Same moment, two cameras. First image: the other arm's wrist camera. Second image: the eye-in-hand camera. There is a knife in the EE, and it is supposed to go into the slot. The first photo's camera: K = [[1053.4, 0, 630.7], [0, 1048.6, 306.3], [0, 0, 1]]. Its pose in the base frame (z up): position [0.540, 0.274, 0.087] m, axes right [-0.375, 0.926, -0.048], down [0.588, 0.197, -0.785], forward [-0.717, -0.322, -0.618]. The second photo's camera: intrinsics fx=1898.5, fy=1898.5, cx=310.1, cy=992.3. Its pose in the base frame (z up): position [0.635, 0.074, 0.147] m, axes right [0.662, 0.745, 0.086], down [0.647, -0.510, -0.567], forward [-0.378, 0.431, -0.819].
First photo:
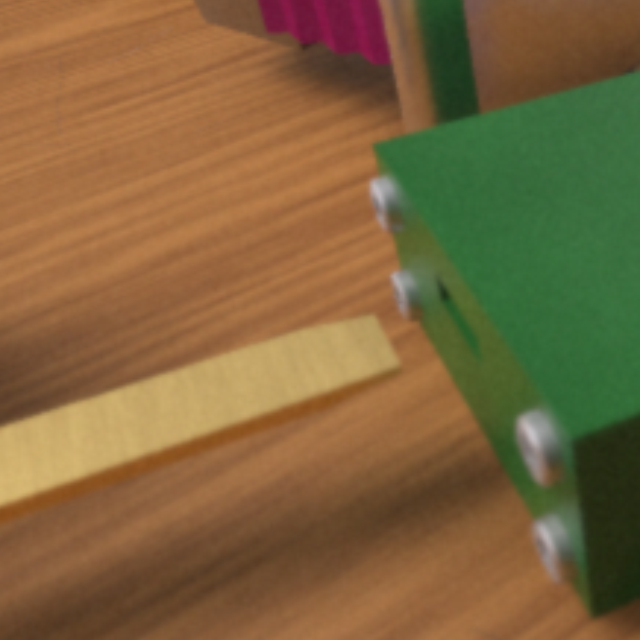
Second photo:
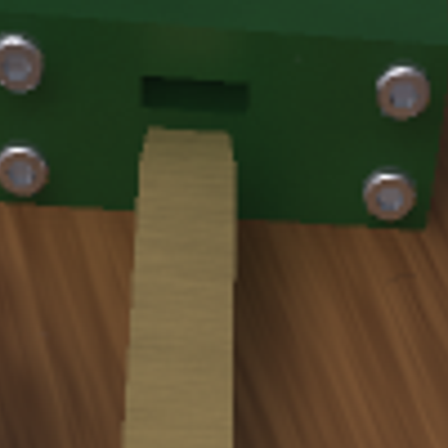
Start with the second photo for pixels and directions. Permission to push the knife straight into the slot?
Yes. It's lined up and straight, so slide it straight in.

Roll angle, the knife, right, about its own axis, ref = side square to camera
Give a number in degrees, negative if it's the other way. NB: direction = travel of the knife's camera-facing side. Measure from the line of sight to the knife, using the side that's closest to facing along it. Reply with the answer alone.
0
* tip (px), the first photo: (387, 342)
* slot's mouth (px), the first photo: (458, 318)
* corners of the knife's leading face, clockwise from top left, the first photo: (374, 314), (400, 364), (402, 372), (375, 321)
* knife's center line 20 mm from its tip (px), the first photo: (194, 408)
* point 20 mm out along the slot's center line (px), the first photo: (272, 381)
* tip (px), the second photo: (188, 134)
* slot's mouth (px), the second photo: (194, 95)
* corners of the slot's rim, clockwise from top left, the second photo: (140, 75), (249, 83), (247, 115), (140, 107)
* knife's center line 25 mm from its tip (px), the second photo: (184, 260)
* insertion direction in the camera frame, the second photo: [-0.02, -0.82, 0.57]
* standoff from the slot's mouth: 8 mm
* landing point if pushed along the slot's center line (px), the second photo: (190, 99)
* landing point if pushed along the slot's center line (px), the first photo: (457, 319)

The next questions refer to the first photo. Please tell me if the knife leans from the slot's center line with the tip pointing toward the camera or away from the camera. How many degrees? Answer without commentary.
0°

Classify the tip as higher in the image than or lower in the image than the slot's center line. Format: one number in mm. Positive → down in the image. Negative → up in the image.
0
